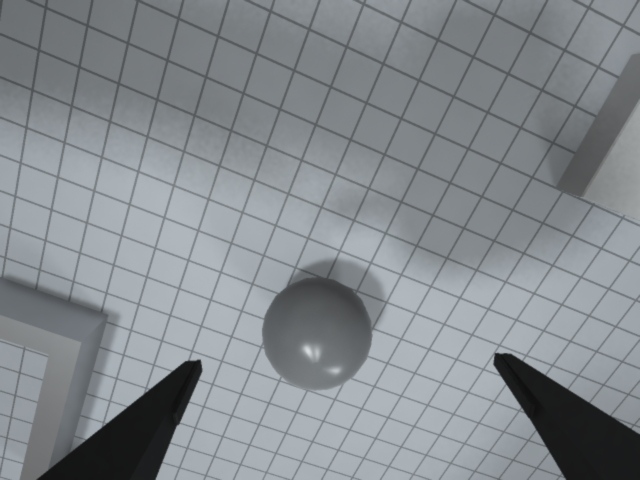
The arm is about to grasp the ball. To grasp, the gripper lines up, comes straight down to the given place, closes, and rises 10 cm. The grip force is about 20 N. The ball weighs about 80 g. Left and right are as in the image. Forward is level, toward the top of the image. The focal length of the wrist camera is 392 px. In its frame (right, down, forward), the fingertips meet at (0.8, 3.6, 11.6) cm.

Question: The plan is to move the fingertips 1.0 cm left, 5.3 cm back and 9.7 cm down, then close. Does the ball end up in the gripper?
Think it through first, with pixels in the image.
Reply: Open fingertips: (241, 335) and (391, 332)
Their height above the table: 3.5 cm
Way in: clear.
The fingers overlap it by 2.8 cm from their tips.
Width at the pads: 6.2 cm
Once gripped, the pads press on it about 10° from head-on.
Weight: about 80 g
Center of mass: (317, 332), 0.1 cm horizontally from the middle of where it's gripped
The pads can hold that.
Answer: Yes.
